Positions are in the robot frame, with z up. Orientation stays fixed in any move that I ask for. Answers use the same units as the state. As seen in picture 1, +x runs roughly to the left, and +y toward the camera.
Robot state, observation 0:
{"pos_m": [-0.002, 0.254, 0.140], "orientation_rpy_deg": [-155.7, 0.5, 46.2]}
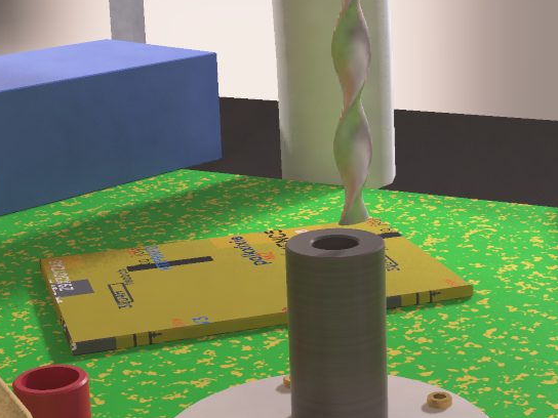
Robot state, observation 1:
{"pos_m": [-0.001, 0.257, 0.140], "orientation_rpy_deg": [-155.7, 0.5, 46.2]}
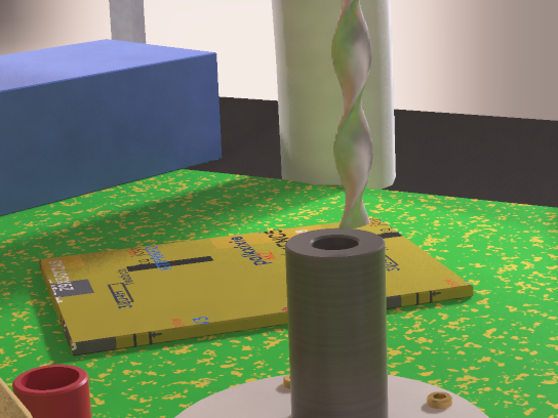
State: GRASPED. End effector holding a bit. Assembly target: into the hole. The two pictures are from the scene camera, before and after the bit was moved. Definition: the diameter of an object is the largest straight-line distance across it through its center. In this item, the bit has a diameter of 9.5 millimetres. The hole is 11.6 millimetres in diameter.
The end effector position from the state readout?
[-0.001, 0.257, 0.140]
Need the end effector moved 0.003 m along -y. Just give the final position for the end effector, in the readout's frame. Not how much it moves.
[-0.001, 0.254, 0.140]
